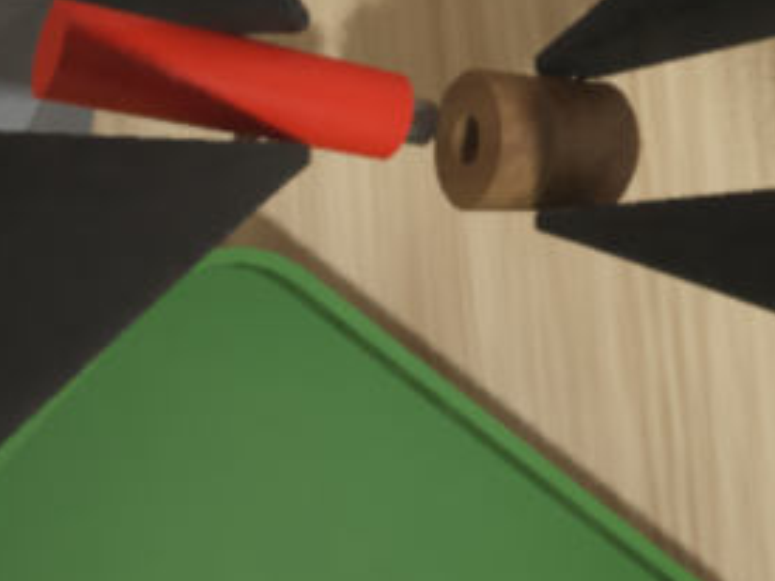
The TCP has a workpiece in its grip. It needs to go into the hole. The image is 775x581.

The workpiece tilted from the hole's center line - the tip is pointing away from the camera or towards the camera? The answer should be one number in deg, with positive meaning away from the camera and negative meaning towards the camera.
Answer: 1
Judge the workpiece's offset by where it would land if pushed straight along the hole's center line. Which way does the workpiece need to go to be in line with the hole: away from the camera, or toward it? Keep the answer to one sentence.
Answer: It needs to go toward the camera.
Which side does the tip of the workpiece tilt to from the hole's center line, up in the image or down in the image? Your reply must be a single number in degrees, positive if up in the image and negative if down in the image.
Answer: -8
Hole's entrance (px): (466, 139)
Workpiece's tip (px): (427, 124)
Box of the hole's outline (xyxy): [453, 114, 478, 165]
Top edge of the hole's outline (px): (467, 114)
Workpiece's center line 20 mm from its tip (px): (285, 95)
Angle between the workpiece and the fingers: 52 deg
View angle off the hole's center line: 61 deg
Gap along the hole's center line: 3.9 mm
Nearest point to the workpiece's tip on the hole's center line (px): (440, 138)
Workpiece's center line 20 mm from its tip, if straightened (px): (281, 116)
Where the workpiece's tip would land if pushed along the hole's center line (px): (452, 125)
